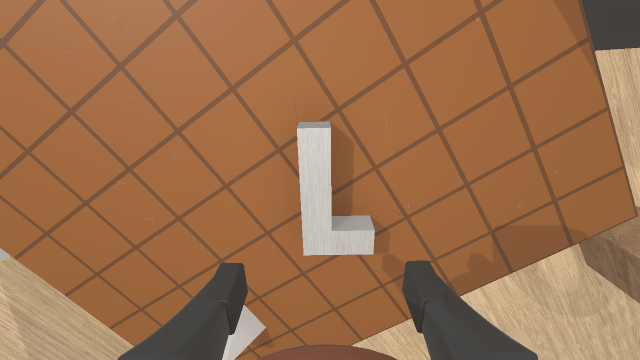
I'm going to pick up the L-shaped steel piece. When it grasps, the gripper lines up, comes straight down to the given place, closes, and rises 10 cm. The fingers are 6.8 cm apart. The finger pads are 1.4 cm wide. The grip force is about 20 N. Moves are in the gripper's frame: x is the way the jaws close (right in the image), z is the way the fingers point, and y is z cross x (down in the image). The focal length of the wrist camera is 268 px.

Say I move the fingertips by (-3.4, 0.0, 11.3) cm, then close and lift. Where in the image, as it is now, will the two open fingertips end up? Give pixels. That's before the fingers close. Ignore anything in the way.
(240, 180) and (323, 178)

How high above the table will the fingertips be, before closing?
1.0 cm

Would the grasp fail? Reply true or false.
true
